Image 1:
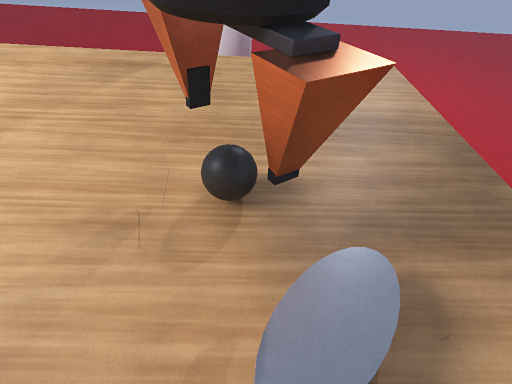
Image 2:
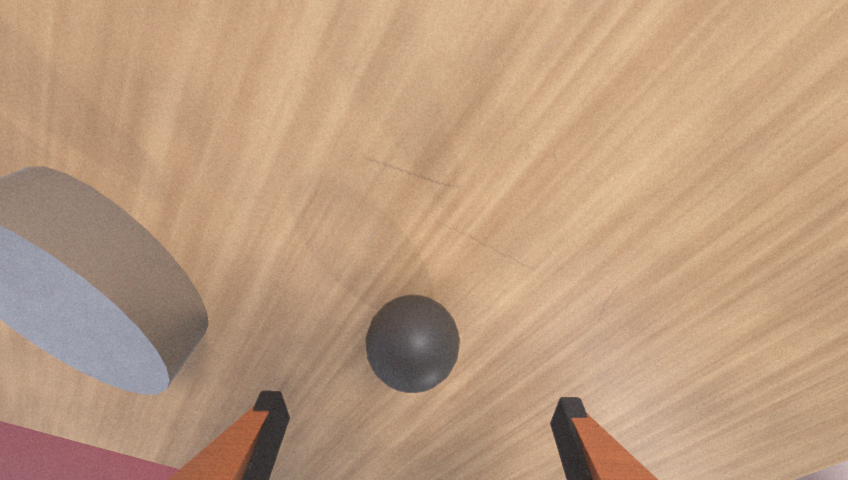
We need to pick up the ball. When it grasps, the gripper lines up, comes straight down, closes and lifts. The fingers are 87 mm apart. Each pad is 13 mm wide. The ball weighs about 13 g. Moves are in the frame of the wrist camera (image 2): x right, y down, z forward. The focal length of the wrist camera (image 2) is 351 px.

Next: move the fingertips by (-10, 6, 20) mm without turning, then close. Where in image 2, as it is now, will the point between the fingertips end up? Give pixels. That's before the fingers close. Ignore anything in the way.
(395, 399)

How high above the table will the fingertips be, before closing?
27 mm

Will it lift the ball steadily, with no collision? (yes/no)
no
